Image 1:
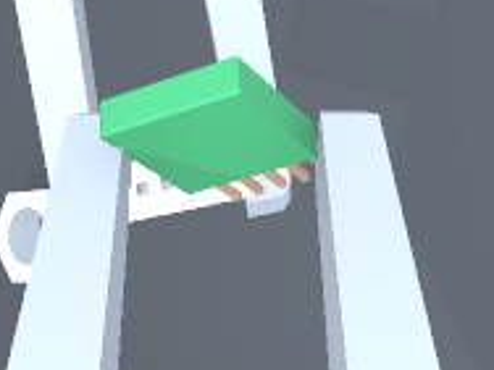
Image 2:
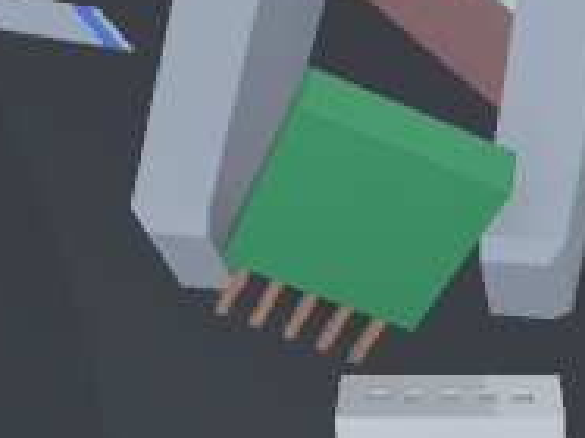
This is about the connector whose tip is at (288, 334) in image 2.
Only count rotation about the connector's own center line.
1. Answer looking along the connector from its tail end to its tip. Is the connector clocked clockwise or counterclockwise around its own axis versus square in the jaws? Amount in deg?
Counterclockwise, 4.3°

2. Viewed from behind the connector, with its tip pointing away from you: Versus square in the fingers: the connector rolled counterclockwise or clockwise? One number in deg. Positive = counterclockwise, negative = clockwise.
4.3

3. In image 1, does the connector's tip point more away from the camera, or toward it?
Away
